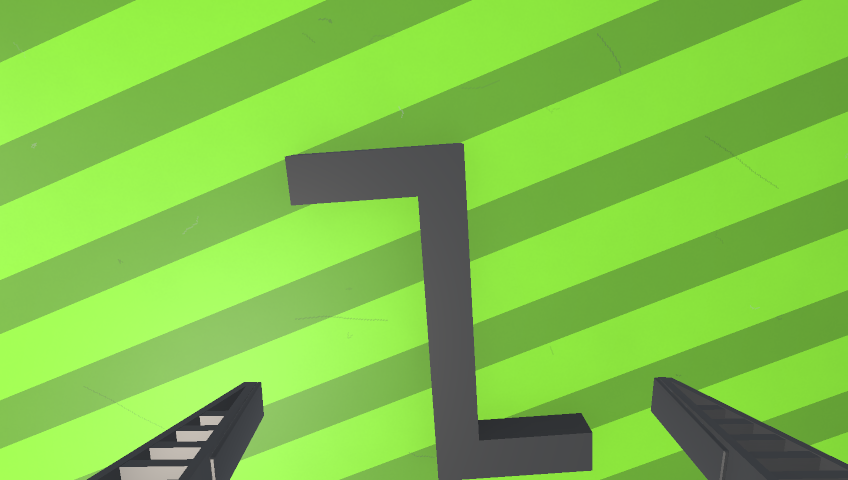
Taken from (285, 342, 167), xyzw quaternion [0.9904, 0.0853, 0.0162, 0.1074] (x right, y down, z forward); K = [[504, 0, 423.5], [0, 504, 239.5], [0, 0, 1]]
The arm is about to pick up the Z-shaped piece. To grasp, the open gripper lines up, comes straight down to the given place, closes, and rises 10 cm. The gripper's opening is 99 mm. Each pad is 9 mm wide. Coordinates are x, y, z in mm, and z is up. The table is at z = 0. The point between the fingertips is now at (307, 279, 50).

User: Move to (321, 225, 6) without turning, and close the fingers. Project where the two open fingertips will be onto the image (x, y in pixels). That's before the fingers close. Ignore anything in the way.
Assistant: (323, 473) and (594, 470)

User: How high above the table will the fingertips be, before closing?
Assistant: 6 mm

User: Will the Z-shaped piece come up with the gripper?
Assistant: No

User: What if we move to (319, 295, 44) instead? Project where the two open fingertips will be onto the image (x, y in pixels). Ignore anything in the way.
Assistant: (325, 337) and (703, 333)

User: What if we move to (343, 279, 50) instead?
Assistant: (403, 419) and (785, 415)
